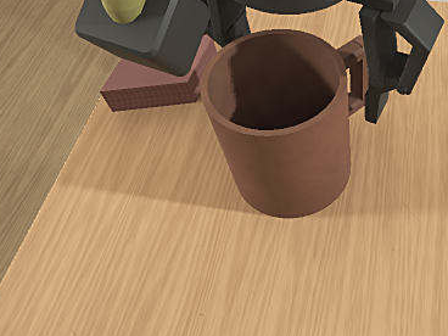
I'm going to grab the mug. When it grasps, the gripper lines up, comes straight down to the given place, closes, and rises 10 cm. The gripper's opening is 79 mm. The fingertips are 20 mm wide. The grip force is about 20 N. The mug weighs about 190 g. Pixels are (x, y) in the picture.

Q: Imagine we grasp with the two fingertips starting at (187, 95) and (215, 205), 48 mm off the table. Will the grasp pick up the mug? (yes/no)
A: no
